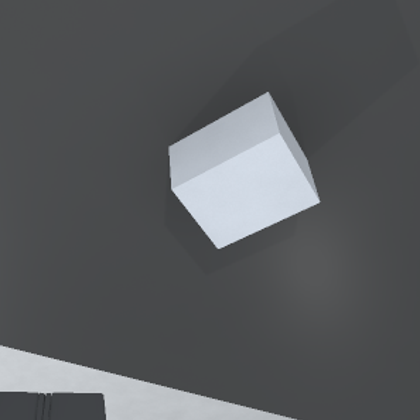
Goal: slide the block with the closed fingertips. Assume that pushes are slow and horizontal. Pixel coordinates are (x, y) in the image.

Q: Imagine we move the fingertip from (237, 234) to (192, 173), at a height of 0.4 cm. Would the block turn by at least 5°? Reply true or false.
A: true
